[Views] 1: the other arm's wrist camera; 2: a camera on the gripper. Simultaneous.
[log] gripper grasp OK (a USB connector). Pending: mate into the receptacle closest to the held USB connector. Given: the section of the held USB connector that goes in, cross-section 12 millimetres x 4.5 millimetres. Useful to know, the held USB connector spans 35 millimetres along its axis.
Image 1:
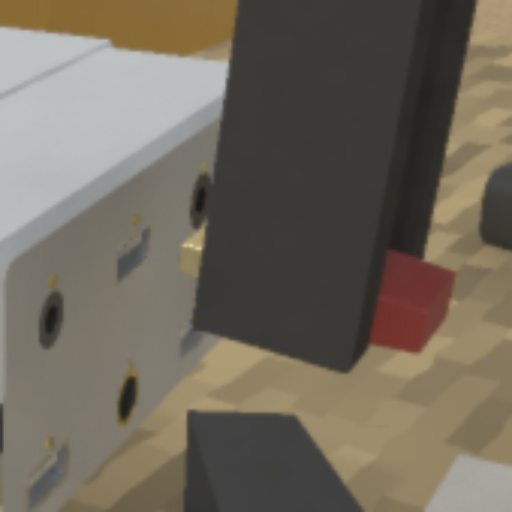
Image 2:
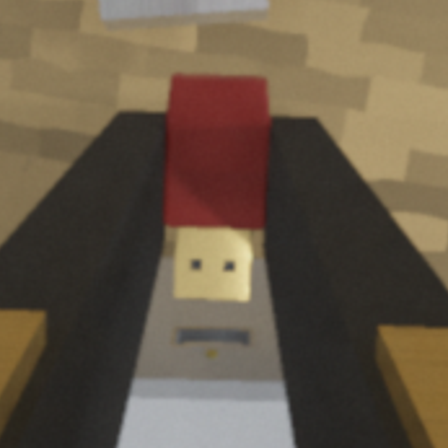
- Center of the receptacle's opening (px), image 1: [133, 253]
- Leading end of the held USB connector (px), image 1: [195, 244]
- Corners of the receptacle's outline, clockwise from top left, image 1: [117, 250], [150, 225], [148, 256], [116, 283]
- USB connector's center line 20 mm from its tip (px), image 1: [328, 281]
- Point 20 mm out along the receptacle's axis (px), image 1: [265, 276]
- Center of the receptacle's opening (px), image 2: [213, 337]
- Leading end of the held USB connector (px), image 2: [211, 294]
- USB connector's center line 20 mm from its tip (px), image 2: [215, 173]
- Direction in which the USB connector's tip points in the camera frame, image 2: [-0.03, 0.99, 0.10]
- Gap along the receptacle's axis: 9 mm
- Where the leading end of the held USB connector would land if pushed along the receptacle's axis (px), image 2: [212, 347]
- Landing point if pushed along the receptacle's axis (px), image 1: [134, 234]

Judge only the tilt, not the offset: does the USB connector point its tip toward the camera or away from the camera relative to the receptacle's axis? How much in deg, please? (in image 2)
5.4 degrees toward

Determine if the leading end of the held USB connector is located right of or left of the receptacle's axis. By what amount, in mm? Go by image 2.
0 mm

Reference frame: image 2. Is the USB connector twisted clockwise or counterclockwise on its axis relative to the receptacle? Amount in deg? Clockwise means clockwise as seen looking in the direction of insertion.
1.8 degrees counterclockwise

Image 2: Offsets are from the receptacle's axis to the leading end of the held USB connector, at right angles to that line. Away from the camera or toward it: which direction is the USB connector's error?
Toward the camera.

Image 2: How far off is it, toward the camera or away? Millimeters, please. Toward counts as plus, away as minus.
+3 mm

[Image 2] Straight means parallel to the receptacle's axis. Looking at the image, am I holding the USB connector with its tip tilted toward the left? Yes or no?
Yes

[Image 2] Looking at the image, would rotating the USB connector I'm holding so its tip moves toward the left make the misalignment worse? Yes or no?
Yes

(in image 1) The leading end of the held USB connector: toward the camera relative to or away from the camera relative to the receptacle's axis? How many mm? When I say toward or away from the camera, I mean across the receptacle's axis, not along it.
1 mm toward

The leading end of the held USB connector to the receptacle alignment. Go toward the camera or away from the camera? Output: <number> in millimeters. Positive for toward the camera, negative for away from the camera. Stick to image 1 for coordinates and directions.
-1
